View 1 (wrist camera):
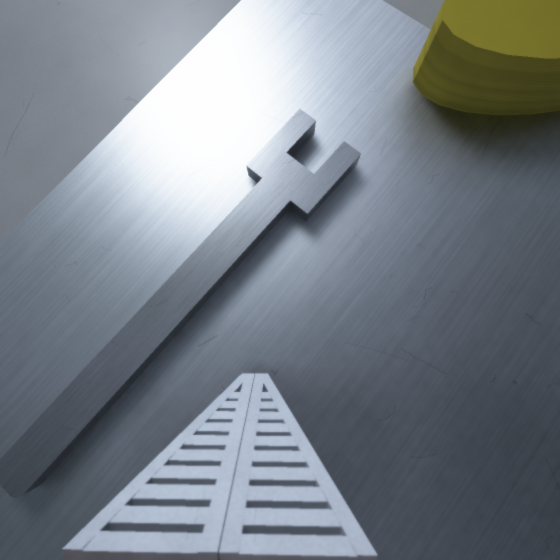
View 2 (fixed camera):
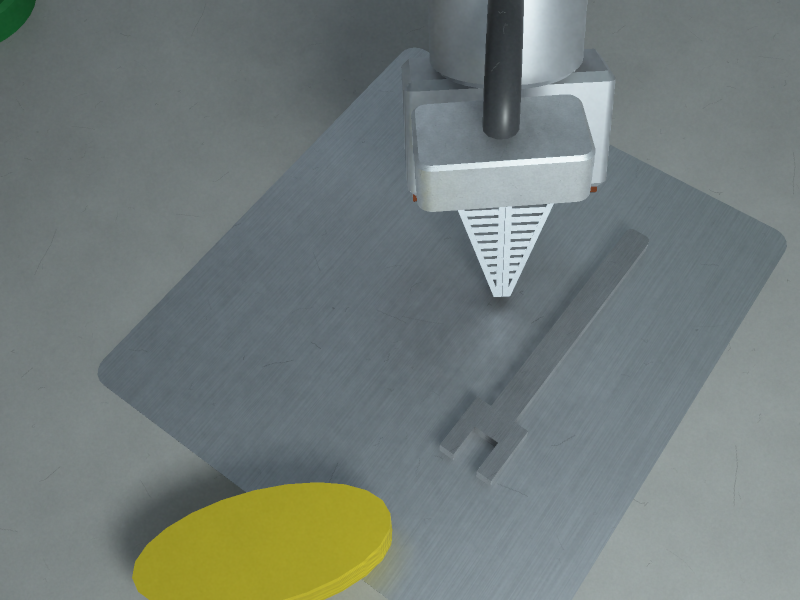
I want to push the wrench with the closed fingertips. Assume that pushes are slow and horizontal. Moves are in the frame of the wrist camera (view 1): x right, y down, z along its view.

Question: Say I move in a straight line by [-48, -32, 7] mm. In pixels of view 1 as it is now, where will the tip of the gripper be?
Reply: [120, 296]

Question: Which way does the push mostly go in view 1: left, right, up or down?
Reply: left

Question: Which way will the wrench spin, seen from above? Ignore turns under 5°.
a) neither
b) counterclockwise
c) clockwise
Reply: c

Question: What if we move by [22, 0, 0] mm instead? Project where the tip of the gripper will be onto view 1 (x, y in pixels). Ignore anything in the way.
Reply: [322, 396]

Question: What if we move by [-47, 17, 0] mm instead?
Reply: [112, 448]

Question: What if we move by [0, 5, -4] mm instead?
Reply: [254, 416]

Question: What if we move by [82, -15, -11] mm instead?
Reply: [534, 356]
